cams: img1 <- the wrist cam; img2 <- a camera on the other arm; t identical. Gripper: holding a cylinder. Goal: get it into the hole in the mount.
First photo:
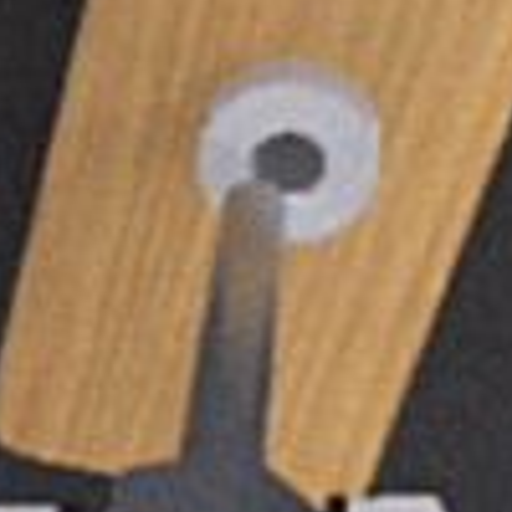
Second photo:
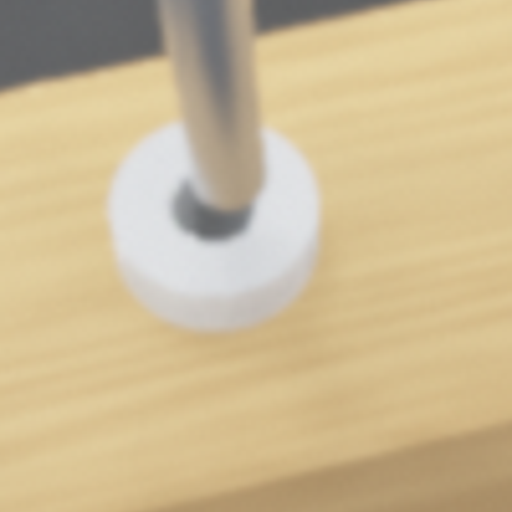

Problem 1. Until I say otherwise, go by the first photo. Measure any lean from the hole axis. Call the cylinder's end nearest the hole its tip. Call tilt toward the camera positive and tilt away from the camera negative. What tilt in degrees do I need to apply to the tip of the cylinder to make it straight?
+2.7°

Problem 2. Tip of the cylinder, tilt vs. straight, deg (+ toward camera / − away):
-2.7°

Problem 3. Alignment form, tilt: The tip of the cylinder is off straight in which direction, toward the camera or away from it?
The tip is off straight by 2.7° away from the camera.

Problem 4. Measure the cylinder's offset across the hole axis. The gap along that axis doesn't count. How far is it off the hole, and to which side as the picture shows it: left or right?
3.6 mm to the left

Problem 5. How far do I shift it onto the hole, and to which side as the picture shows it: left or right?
3.6 mm to the right

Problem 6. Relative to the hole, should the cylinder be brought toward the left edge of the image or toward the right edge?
It should be brought toward the right edge.
